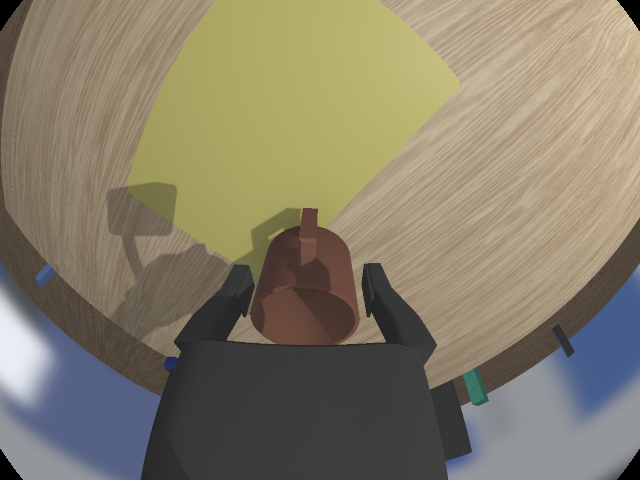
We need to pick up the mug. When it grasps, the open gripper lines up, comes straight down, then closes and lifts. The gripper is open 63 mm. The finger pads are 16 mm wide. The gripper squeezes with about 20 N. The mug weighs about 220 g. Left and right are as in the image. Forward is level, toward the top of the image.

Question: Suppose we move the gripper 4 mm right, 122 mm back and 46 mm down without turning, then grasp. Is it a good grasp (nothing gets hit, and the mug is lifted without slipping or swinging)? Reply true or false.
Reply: false
